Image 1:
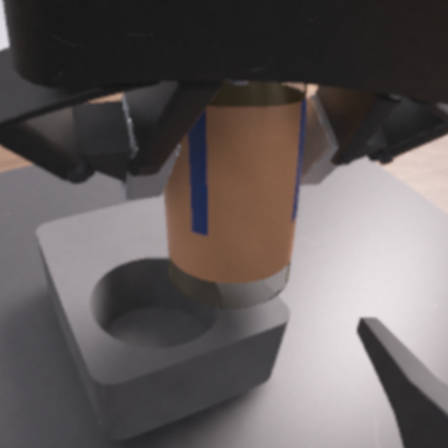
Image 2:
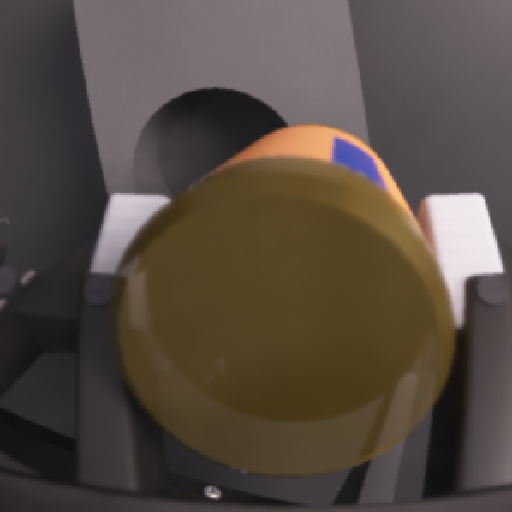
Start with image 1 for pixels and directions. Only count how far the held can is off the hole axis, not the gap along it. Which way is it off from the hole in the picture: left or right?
Right
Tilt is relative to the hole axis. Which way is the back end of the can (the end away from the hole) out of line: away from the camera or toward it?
Away from the camera
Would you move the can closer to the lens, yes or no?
Yes
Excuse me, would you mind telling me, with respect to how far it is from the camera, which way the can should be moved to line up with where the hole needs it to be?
Nearer the camera
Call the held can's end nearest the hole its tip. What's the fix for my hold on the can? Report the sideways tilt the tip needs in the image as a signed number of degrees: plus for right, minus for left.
-5°
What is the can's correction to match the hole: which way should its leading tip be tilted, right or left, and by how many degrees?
Left, 5 degrees
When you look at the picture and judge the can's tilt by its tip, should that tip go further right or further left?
The tip should go further left.
